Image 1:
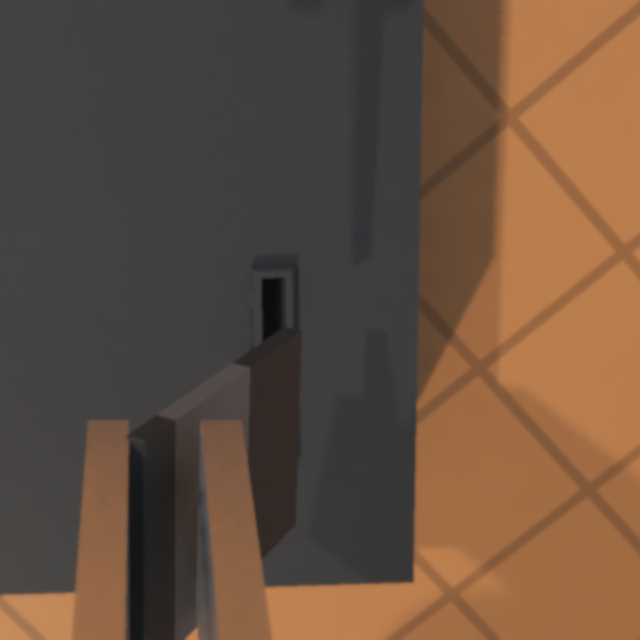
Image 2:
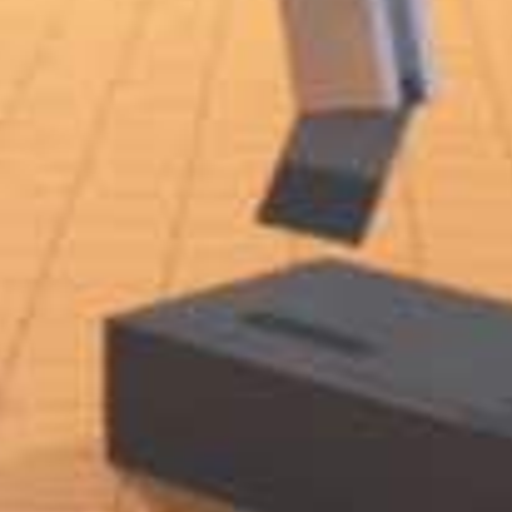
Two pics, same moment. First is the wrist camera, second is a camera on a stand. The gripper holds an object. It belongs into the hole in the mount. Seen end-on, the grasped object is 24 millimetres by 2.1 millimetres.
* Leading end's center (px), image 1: (291, 427)
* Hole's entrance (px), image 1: (274, 369)
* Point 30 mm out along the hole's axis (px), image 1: (307, 483)
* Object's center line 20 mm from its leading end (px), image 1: (202, 503)
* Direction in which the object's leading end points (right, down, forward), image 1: [0.55, -0.20, 0.81]
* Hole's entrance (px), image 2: (306, 327)
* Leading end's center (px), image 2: (305, 235)
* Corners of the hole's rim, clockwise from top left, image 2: (247, 314), (258, 311), (367, 341), (356, 344)
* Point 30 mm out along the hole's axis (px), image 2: (305, 162)
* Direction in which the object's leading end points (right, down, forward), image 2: [-0.41, 0.88, -0.24]
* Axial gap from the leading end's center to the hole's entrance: 16.8 mm
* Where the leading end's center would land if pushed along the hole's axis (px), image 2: (306, 327)
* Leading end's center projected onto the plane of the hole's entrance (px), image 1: (274, 370)
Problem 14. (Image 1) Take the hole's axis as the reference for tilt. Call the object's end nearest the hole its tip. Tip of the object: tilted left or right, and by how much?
Right by 32°
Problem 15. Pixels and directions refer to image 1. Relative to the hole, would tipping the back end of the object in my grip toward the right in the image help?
Yes
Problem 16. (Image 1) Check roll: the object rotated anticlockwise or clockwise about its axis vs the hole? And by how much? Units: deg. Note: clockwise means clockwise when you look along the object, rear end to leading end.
2° clockwise
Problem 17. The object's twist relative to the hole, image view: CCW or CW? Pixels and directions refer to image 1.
CW
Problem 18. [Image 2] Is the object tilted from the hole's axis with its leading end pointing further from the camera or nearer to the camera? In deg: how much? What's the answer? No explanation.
26° nearer
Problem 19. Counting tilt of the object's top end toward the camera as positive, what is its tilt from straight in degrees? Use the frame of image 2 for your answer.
-26°
